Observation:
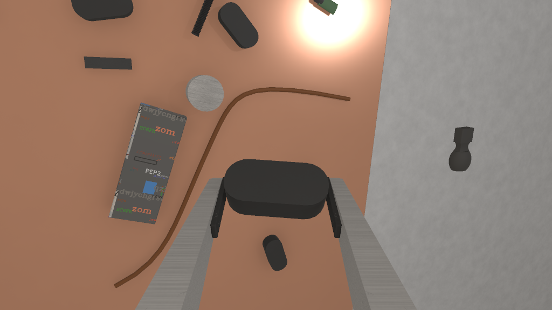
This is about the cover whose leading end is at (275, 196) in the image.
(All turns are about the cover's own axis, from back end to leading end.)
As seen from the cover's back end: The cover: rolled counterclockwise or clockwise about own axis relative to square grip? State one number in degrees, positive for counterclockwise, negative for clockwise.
-4
